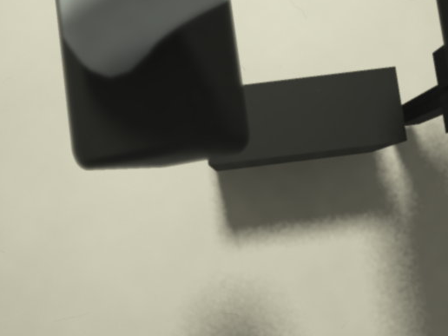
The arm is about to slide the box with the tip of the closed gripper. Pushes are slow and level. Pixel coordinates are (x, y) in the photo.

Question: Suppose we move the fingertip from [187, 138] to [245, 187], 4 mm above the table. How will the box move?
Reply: It slides, and turns counterclockwise by about 25° (seen from above).
